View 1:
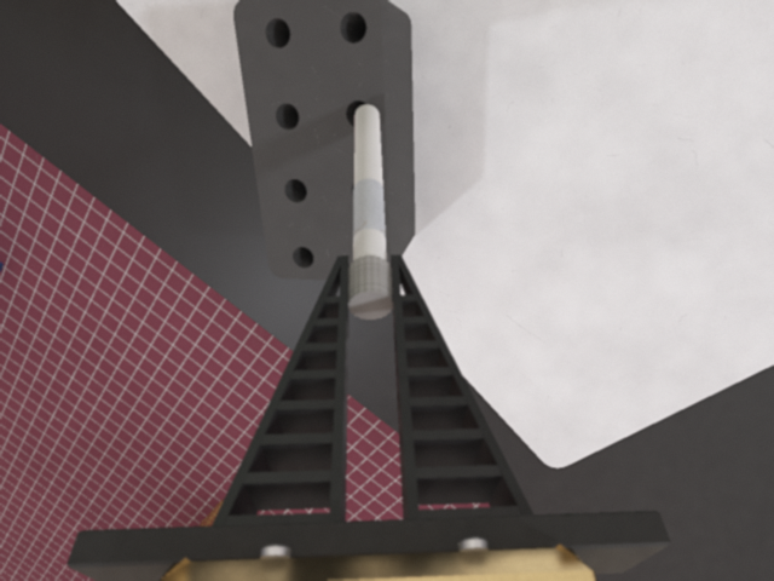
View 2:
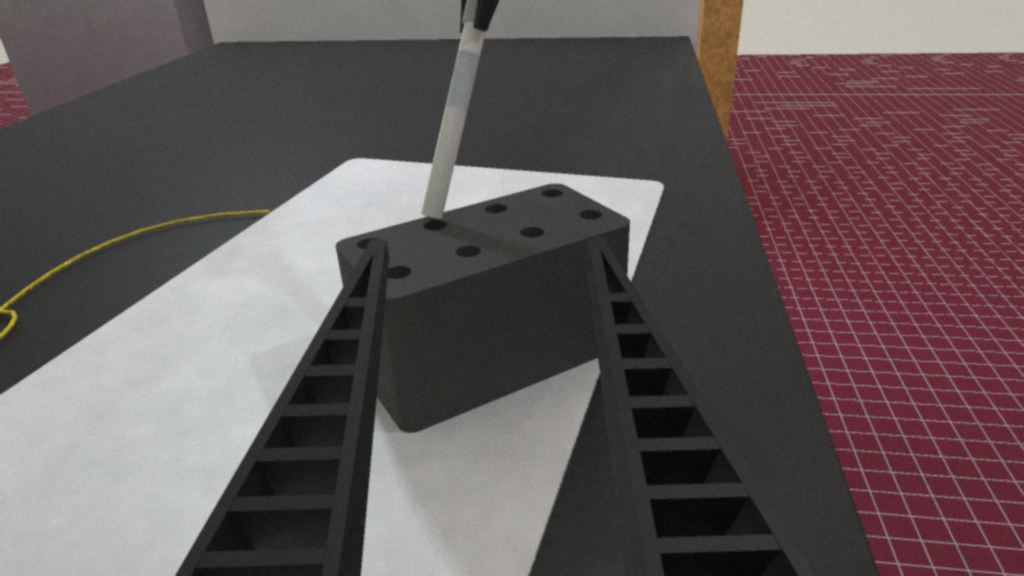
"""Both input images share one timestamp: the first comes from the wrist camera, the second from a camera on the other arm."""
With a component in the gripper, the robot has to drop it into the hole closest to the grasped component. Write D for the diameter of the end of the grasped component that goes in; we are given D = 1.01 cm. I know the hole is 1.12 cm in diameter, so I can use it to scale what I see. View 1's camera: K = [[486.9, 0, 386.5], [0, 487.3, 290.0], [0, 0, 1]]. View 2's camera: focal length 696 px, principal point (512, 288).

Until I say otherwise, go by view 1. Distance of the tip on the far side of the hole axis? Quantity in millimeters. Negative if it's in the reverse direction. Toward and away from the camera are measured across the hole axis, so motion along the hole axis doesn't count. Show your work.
View 1: tip at (367, 114), hole at (358, 114)
View 2: tip at (431, 217), hole at (435, 225)
Let g be the gap along the axis, d the offset away from view 1's camera, and s the offset downward in view 1
s ≈ 0.9 mm
In view 1 it looks -3.5 mm out along the axis: 0.28 g + 0.96 d - 0.01 s = -3.5
In view 2 it looks 3.9 mm out along the axis: 0.91 g - 0.35 d + 0.22 s = 3.9
Solving: g = 2.4 mm, d = -4.3 mm
So: -4.3
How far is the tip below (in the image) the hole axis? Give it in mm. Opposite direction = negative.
0.9
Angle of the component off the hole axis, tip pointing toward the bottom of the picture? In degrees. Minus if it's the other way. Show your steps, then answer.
Tip at (367, 114)
50 mm back along its center line: (368, 188)
If it were straight, that would be at (327, 123)
The difference has a component of 72.2 px toward the bottom of the picture
At about 3.05 px/mm, that's 72.2 / 3.05 = 23.7 mm
Its tail end leans asin(23.7 / 50) = 28° that way, so its tip points toward the top of the picture
So: -28
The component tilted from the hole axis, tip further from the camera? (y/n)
Yes
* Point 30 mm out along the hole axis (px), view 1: (336, 119)
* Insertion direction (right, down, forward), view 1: [0.22, -0.38, 0.90]
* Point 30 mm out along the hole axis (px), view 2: (429, 163)
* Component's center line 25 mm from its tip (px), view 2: (443, 164)
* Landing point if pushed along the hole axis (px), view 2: (431, 221)
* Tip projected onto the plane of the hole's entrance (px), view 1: (368, 114)
